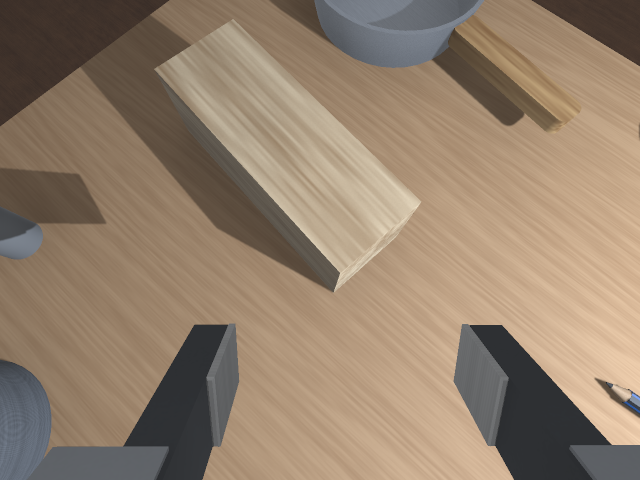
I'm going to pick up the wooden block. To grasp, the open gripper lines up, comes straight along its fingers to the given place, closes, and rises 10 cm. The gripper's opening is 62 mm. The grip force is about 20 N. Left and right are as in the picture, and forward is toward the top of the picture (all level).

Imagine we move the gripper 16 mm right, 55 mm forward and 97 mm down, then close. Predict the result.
A finger hits the wooden block on the way in.

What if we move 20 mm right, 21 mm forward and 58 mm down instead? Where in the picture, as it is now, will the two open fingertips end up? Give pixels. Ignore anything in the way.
[310, 304] and [447, 304]

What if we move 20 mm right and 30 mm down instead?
[309, 352] and [481, 353]
